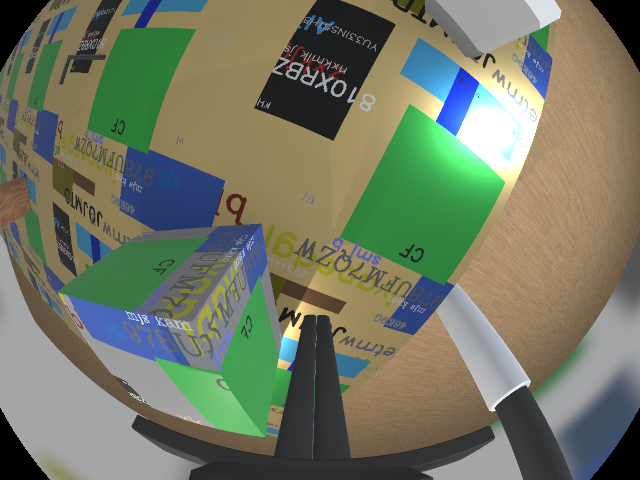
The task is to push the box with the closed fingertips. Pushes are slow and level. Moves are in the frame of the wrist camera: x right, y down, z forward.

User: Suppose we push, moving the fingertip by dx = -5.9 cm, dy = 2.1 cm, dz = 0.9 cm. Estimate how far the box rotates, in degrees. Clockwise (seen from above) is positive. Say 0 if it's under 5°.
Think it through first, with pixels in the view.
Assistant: The push goes from (316, 318) to (221, 338).
In the view, it goes mostly left.
The center of mass is at (183, 327). Projected to the push's height, it's at (190, 316).
The push's line passes below the center of mass.
Pushing left, below the center of mass, turns it clockwise.
Answer: 19
